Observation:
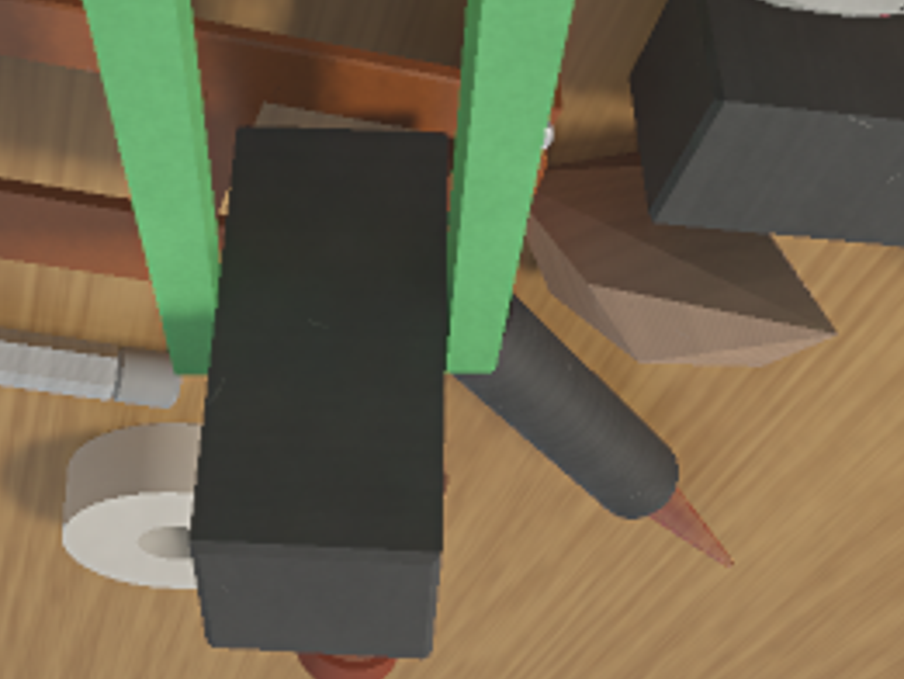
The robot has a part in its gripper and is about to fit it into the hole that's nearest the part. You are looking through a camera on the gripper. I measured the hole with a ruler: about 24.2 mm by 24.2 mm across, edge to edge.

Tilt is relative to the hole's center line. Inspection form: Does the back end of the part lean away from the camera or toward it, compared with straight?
The back end leans 2° toward the camera.

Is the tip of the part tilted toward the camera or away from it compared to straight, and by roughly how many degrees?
Away from the camera, 2°

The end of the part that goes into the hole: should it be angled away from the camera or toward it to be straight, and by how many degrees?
Toward the camera, 2°

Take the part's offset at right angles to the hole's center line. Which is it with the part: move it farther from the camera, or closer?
Move it farther from the camera, 1.8 mm.

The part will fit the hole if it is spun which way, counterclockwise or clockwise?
clockwise

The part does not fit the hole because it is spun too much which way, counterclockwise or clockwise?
counterclockwise

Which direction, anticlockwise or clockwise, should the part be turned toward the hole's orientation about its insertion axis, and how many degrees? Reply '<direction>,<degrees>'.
clockwise,17

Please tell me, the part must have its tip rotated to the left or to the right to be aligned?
To the left.

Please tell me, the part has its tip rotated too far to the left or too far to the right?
Too far to the right.

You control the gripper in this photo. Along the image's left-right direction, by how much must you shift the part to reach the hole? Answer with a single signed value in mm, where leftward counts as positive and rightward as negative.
+0.7 mm

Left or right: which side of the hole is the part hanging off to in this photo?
right

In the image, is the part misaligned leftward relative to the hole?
No
